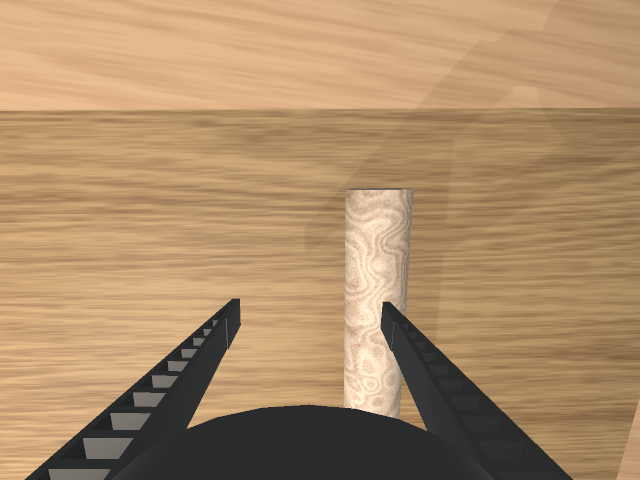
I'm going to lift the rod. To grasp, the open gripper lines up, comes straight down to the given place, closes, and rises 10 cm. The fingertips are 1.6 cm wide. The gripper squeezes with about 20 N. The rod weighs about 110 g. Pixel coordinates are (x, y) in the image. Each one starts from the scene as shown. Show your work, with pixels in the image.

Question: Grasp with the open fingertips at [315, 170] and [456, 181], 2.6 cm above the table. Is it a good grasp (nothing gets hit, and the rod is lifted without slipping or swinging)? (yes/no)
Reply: Way in: clear.
The fingers overlap it by 1.2 cm from their tips.
They only catch its edge, so the first finger pushes it aside.
Answer: no

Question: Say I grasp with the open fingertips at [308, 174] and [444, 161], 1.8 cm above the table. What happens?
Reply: Way in: clear.
Between the pads: nothing. They close 0.2 cm to the side of it.
Answer: The fingers miss it, and close on air.

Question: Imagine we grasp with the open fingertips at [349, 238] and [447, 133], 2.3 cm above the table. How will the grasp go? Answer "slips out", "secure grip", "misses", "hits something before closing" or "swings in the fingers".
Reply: Way in: a finger hits the rod at [361, 252].
Answer: hits something before closing

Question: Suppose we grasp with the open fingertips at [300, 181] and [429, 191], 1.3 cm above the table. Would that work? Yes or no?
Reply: Way in: clear.
The fingers overlap it by 2.6 cm from their tips.
Width at the pads: 3.8 cm
Once gripped, the pads press on it head-on.
Weight: about 110 g
Center of mass: [374, 312], 7.6 cm horizontally from the middle of where it's gripped
The pads can hold that.
Answer: Yes

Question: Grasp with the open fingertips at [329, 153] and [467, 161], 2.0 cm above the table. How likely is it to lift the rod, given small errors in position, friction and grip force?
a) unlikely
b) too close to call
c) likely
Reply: Way in: clear.
Between the pads: nothing. They close 0.9 cm to the side of it.
Answer: a
